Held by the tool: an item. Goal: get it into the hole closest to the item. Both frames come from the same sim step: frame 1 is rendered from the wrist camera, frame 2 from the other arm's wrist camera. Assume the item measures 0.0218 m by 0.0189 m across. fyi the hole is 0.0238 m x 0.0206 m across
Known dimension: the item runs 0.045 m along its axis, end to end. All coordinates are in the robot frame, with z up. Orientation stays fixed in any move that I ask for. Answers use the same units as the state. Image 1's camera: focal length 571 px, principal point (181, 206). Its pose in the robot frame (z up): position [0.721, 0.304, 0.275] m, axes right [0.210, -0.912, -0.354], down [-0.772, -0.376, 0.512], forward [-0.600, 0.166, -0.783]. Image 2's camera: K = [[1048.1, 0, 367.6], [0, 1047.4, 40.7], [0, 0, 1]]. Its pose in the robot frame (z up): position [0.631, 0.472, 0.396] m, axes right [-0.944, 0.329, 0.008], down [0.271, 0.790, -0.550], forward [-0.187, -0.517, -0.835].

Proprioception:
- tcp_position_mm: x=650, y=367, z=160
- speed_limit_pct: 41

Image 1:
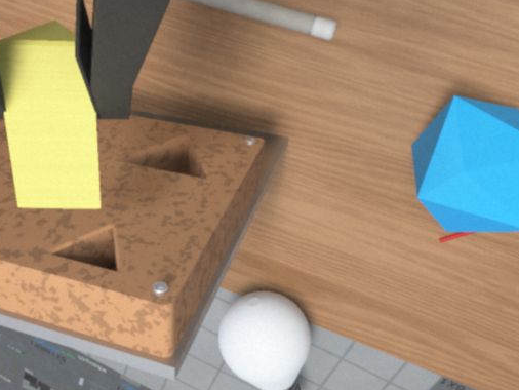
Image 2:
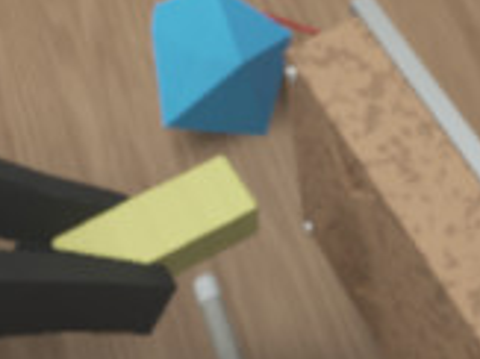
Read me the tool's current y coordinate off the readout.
367
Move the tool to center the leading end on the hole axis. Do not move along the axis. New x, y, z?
x=650, y=367, z=146
